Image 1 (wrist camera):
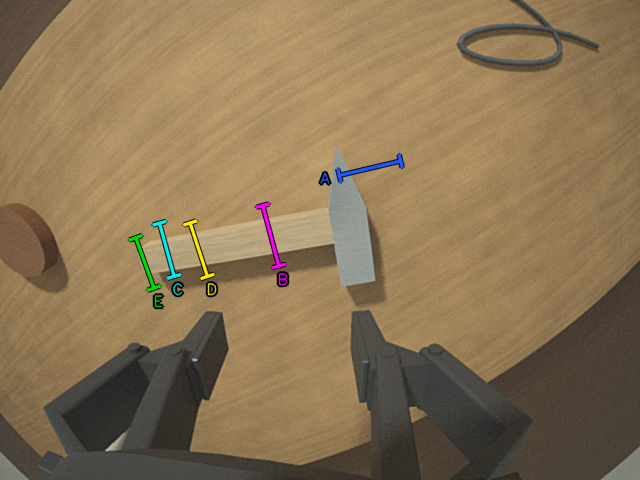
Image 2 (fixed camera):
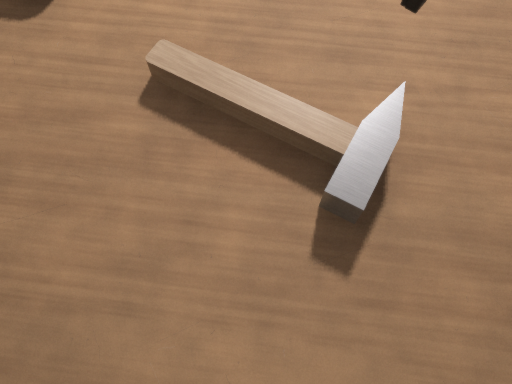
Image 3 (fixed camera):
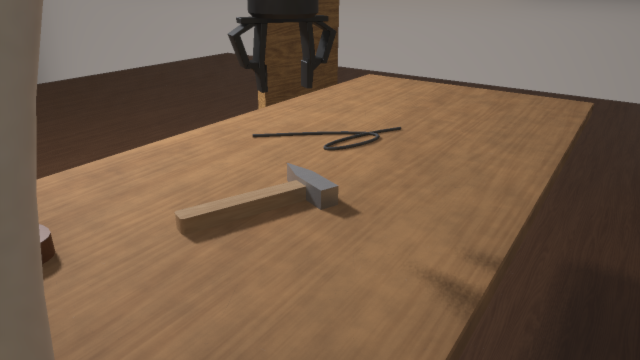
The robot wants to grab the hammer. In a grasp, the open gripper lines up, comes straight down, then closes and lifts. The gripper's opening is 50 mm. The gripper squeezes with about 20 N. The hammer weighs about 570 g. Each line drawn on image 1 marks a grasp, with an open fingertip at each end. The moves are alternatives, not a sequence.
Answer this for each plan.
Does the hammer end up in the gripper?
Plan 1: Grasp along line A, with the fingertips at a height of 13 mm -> No.
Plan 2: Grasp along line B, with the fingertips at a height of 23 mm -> No.
